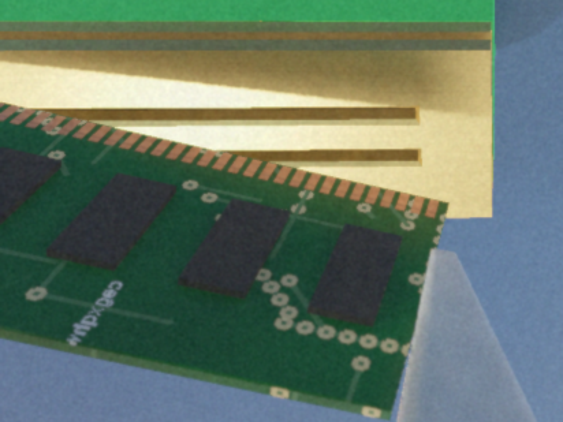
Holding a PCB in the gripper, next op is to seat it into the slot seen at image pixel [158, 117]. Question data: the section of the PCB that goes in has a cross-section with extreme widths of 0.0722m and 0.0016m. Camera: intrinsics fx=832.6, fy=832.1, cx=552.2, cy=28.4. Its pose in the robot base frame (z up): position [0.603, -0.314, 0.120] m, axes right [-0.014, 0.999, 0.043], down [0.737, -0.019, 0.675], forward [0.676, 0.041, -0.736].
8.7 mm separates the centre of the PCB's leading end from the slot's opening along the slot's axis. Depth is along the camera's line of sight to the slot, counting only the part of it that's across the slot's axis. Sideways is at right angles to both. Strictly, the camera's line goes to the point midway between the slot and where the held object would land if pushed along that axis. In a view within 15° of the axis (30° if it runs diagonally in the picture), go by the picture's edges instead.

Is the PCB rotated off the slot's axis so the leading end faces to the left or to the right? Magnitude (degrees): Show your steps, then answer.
Leading end at [183, 146]
30 mm back along its center line: [46, 308]
If it were straight, that would be at [80, 313]
The difference has a component of 30.9 px to the left
At about 10.55 px/mm, that's 30.9 / 10.55 = 2.9 mm
Its rear end leans asin(2.9 / 30) = 6° that way, so its leading end points to the right
Answer: right, 6°
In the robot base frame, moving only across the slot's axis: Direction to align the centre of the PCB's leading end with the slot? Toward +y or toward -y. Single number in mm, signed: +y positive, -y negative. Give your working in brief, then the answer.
Move to the right ≈ -4.9 mm, along [0.58, 0.80, 0.17]
Move away from the viewer ≈ 4.3 mm, along [0.76, -0.61, 0.24]
y: -4.9 × 0.8 + 4.3 × -0.61 = -6.5 mm
Answer: -6.5
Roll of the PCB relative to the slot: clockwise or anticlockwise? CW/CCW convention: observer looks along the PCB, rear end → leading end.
clockwise
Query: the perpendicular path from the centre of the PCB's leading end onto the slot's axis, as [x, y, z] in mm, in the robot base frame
[0.4, -6.5, 0.2]
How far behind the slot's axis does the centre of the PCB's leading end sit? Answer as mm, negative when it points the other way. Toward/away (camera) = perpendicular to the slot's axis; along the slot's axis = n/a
-4.3
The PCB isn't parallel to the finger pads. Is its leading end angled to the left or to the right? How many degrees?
right, 4°
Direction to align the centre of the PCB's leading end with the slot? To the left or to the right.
left
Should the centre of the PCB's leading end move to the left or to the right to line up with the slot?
left
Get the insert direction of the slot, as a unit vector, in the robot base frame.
[0.29, -0.01, -0.96]
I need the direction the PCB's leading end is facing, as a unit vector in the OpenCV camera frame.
[0.05, -0.41, 0.91]
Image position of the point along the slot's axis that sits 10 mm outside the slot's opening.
[130, 157]
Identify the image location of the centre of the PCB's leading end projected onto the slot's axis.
[134, 151]
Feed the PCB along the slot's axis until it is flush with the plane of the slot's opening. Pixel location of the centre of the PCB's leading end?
[204, 112]
